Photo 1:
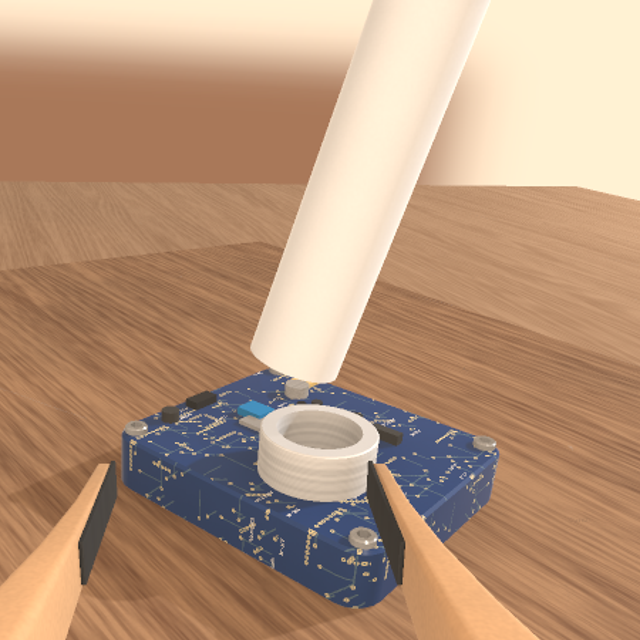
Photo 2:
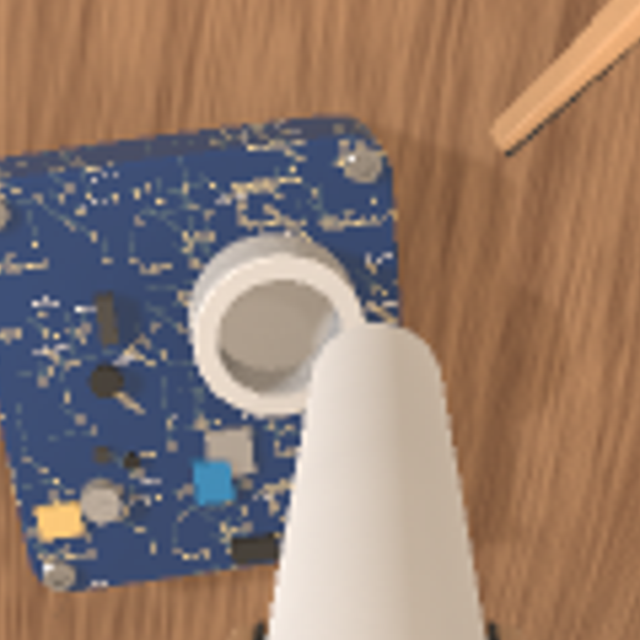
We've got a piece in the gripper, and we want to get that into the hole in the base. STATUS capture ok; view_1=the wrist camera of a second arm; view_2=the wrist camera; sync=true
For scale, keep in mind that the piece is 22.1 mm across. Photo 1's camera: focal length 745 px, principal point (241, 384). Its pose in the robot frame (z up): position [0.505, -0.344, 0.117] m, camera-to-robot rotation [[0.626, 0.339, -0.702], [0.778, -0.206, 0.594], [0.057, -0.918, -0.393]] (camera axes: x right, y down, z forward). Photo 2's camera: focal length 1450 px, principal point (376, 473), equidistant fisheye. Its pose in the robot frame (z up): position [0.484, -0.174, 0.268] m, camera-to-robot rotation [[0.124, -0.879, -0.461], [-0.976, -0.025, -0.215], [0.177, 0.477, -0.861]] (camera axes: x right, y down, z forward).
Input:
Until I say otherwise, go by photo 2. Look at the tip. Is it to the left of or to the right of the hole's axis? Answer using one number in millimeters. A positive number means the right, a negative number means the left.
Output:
13.0
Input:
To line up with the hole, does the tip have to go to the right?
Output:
No
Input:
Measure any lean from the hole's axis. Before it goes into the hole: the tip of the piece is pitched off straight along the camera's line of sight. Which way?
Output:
Away from the lens
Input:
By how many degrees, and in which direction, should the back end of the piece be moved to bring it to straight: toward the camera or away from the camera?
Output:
13.4°, away from the camera
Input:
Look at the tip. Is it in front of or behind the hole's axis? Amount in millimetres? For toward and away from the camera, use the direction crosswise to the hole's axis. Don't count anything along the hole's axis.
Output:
4.0 mm behind
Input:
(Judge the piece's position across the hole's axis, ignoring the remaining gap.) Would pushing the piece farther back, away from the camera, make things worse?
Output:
Yes
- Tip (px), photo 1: (293, 360)
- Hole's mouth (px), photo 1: (319, 428)
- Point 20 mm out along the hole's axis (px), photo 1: (327, 358)
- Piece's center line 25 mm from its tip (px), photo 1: (330, 264)
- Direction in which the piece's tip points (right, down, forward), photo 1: [-0.31, 0.87, 0.38]
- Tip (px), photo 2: (376, 386)
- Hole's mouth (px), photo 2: (280, 338)
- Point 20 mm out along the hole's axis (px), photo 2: (294, 385)
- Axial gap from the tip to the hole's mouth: 22.7 mm
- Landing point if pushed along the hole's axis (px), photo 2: (354, 333)
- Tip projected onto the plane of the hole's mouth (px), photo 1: (286, 444)
